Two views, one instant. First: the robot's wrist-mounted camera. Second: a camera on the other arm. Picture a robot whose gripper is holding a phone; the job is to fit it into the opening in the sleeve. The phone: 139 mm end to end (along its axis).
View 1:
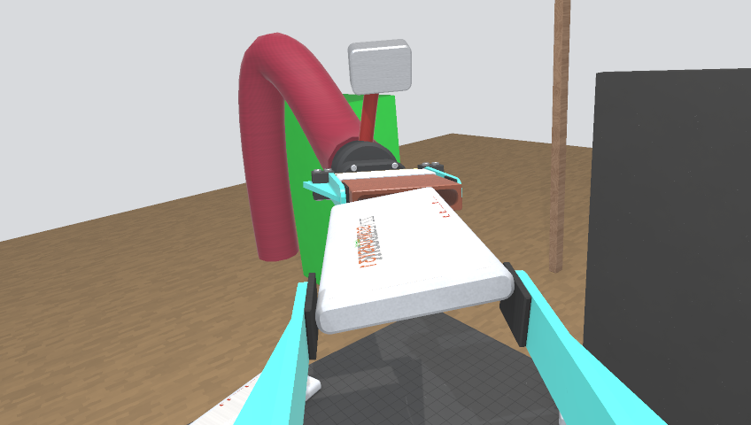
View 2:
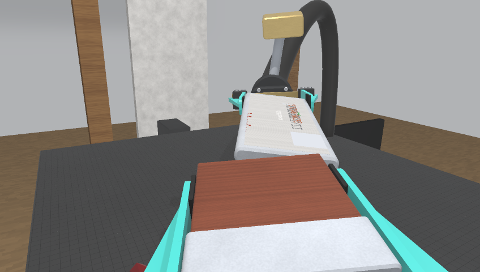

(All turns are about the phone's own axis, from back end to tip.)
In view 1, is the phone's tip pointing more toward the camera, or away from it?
Away

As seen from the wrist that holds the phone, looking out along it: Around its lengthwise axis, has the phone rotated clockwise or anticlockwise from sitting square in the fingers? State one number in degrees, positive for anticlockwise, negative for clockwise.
9

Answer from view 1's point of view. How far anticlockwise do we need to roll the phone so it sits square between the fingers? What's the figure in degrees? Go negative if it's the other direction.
-9

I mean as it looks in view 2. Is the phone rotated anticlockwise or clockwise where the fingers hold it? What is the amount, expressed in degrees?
Clockwise, 9°

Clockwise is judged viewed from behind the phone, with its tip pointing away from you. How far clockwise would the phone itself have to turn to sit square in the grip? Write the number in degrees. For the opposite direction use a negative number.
9
